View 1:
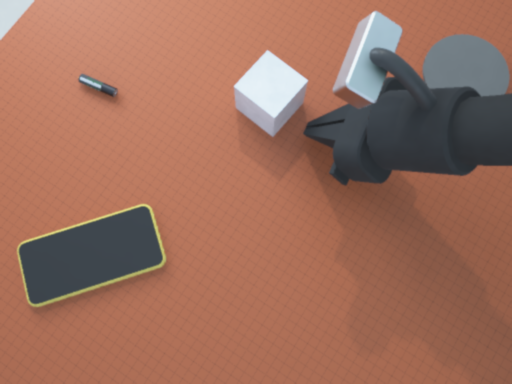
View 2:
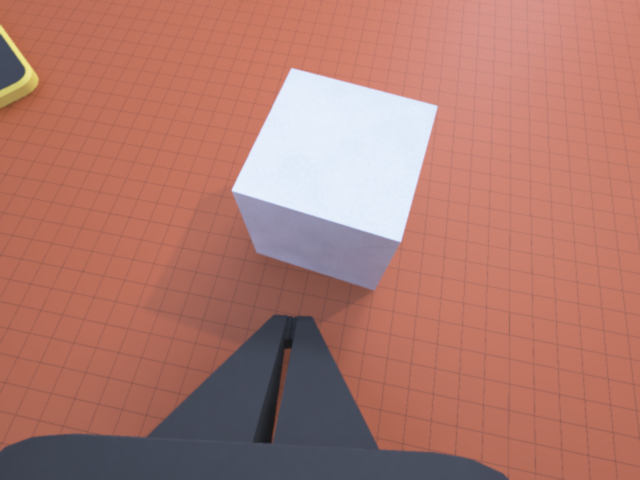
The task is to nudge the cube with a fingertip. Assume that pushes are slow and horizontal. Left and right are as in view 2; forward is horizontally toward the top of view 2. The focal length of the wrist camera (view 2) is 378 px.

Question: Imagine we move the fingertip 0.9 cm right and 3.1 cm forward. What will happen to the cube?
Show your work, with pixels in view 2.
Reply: The push goes from (293, 320) to (318, 244).
In view 2, it goes mostly up.
The center of mass is at (336, 188). Projected to the push's height, it's at (334, 206).
The push's line passes through the center of mass.
Pushing up, through the center of mass, slides it with almost no turn.
Answer: It slides along with almost no turn.

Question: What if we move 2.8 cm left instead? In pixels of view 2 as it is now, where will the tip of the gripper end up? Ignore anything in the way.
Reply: (218, 320)

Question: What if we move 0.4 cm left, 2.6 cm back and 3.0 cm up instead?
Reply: (270, 394)
